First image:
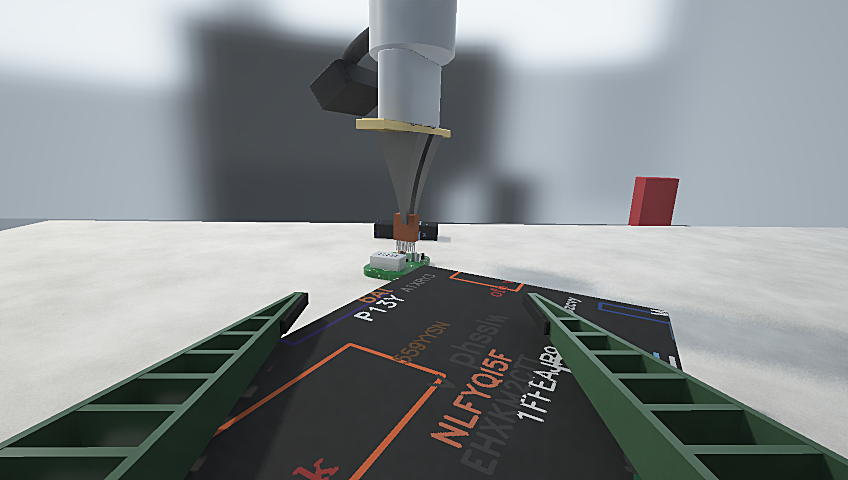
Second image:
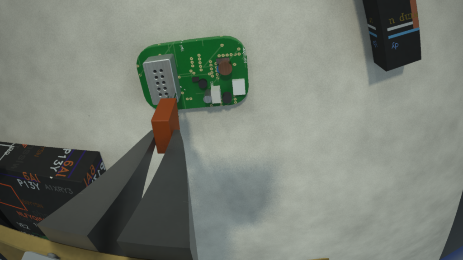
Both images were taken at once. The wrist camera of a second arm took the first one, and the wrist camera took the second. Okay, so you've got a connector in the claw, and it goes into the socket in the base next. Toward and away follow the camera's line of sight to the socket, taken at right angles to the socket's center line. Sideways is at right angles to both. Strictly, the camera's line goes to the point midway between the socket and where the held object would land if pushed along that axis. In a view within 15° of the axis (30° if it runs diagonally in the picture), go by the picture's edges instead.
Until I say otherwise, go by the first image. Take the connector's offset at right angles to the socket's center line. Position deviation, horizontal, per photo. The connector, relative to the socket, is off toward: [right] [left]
Right
